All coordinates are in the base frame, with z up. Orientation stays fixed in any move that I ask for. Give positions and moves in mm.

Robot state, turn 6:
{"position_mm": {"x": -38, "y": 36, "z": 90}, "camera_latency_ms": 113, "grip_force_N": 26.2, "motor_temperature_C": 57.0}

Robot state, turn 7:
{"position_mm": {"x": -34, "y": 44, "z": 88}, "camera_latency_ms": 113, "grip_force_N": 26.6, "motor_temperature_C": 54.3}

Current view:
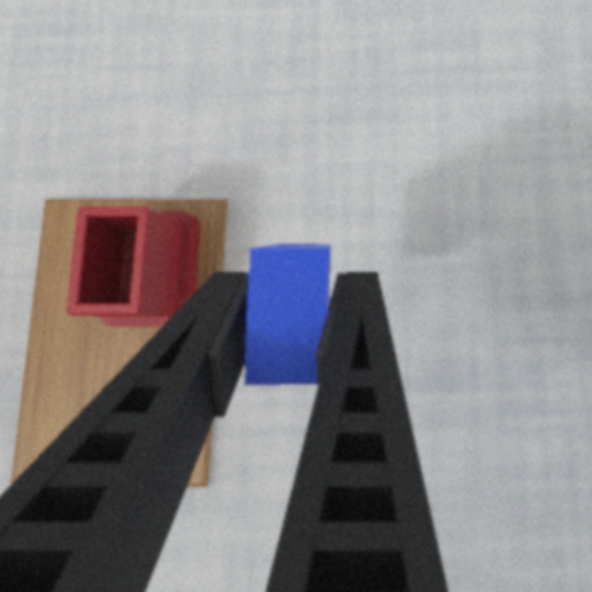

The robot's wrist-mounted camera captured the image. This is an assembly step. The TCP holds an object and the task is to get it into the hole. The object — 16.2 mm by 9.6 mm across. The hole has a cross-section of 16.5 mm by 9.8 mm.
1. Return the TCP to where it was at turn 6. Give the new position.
{"x": -38, "y": 36, "z": 90}
